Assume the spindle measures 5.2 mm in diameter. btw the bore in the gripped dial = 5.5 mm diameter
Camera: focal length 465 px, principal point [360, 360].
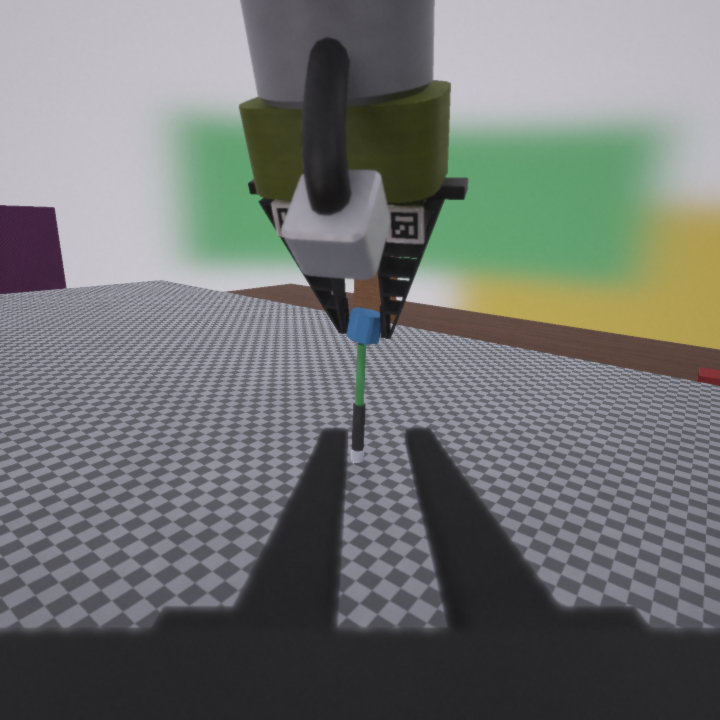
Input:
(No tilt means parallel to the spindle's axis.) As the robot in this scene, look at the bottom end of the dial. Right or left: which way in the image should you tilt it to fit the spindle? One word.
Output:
right

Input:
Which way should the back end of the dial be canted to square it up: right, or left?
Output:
It should be canted left.

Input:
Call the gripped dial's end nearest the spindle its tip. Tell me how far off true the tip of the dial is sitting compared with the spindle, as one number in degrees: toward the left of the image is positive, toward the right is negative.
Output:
9°
